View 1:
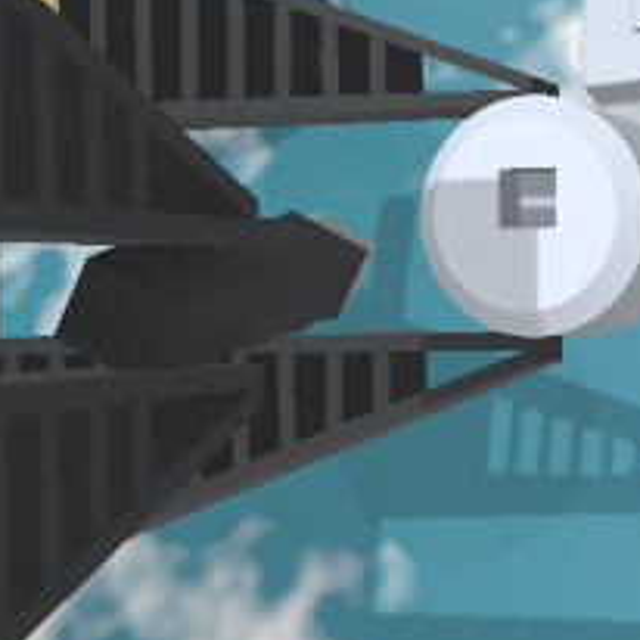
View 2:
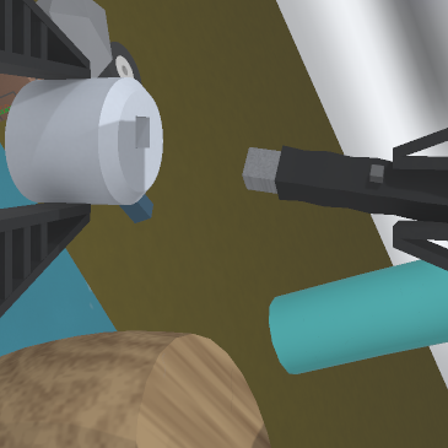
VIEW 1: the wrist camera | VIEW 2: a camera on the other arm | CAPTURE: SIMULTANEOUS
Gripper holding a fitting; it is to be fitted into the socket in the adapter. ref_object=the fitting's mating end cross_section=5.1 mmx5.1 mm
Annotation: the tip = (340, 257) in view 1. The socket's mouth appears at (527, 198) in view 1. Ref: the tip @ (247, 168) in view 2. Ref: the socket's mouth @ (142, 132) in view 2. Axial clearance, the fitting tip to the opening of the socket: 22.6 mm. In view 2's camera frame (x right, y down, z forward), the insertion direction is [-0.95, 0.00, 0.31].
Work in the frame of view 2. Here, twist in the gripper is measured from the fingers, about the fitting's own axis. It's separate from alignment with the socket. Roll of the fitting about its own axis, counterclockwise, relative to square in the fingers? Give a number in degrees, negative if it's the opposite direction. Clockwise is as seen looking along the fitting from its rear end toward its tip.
-29
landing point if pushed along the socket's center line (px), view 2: (121, 166)
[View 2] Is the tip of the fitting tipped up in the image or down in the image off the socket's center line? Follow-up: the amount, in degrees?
up, 7°
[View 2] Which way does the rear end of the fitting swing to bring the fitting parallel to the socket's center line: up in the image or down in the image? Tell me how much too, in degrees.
up, 7°
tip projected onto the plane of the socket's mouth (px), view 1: (446, 262)
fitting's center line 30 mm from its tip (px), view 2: (439, 195)
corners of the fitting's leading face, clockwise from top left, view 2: (249, 147), (253, 161), (246, 189), (241, 175)
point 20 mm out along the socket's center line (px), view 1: (443, 185)
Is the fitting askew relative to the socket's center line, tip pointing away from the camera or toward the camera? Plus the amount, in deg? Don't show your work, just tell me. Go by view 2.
toward, 4°
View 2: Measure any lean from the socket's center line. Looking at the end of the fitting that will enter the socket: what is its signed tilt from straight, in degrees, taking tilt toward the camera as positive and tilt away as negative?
4°
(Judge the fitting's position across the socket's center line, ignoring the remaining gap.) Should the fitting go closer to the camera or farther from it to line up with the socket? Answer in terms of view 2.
Farther
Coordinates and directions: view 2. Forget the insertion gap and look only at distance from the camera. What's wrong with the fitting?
Too close to the camera.
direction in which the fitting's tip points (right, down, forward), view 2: [-0.96, -0.13, 0.23]
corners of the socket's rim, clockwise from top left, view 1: (498, 168), (555, 167), (556, 227), (499, 228)
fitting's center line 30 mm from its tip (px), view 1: (174, 304)
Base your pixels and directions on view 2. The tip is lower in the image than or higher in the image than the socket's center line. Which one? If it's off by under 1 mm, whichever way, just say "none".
lower
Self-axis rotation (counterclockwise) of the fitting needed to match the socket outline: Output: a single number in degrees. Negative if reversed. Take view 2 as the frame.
+29
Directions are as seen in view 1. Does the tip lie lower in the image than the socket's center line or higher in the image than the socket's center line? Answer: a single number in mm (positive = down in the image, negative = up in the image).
+7
